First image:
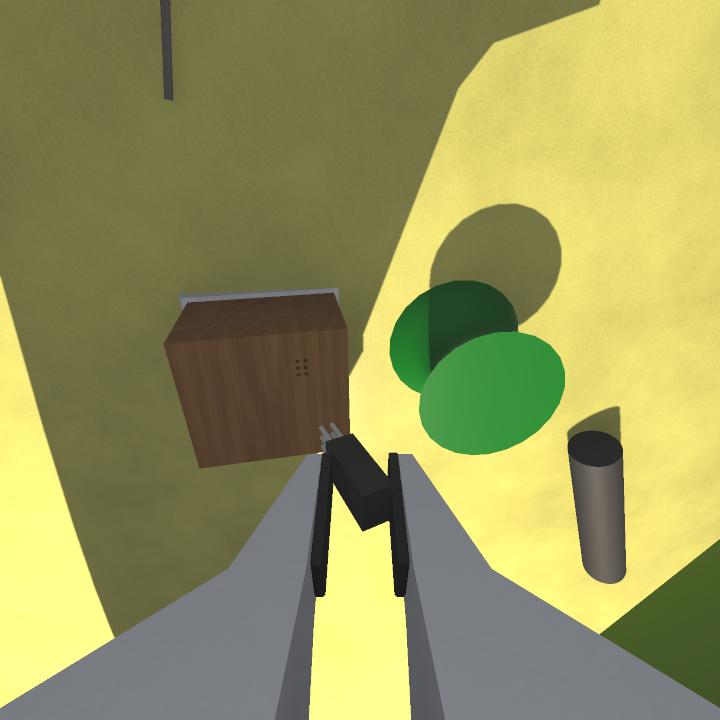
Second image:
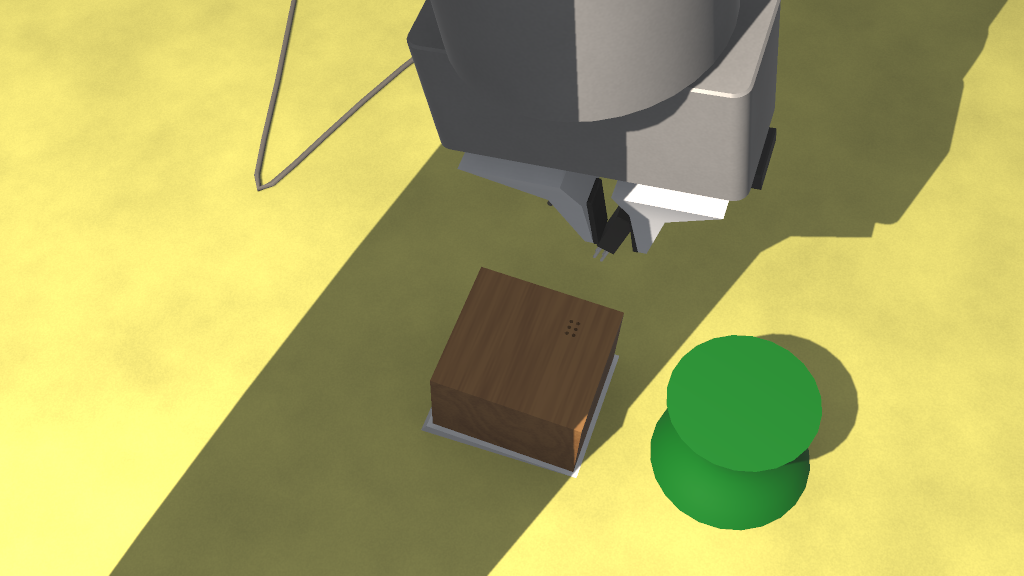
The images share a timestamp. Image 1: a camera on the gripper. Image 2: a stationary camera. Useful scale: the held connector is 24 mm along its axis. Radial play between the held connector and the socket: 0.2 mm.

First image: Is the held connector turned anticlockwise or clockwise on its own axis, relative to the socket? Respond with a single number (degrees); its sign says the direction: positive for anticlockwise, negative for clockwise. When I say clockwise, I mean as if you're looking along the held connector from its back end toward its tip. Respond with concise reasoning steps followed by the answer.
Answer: Across its tip, its midline runs from [320, 437] to [333, 433]
Matched to the socket, that would run from [320, 437] to [333, 433]
So it's rolled about 0°
Answer: 0
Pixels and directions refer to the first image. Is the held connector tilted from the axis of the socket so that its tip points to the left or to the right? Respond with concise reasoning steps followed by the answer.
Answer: Tip at [327, 435]
20 mm back along its center line: [367, 492]
If it were straight, that would be at [339, 506]
The difference has a component of 29.2 px to the right
At about 5.49 px/mm, that's 29.2 / 5.49 = 5.3 mm
Its back end leans asin(5.3 / 20) = 15° that way, so its tip points to the left
Answer: Left
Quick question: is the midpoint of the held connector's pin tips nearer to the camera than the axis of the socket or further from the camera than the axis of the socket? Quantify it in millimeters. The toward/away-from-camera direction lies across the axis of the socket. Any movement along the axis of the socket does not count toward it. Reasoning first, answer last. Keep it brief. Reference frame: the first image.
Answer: The first image: tip at [327, 435], socket at [301, 368]
The second image: tip at [600, 252], socket at [572, 328]
Let g be the gap along the axis, d the offset away from the first image's camera, and s the offset to the right in the first image
s ≈ 4.2 mm
In the first image it looks 15.8 mm out along the axis: 0.5 g + 0.86 d - 0.03 s = 15.8
In the second image it looks 25.6 mm out along the axis: 0.5 g - 0.86 d - 0.11 s = 25.6
Solving: g = 42.0 mm, d = -5.9 mm
Answer: 5.9 mm nearer
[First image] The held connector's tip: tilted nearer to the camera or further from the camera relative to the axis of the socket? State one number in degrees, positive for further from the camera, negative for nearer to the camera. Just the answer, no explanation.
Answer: 4
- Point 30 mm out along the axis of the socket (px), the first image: [308, 425]
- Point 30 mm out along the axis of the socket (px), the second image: [579, 283]
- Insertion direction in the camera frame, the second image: [-0.03, 0.53, 0.85]
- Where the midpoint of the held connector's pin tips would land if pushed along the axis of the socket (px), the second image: [588, 317]
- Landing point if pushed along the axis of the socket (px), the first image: [312, 350]
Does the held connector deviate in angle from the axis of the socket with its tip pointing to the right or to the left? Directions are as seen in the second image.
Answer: Left
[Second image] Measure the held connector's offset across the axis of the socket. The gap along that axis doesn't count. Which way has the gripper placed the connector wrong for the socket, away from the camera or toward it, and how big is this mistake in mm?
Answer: Away from the camera, 5.3 mm.
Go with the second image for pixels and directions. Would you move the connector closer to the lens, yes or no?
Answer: Yes
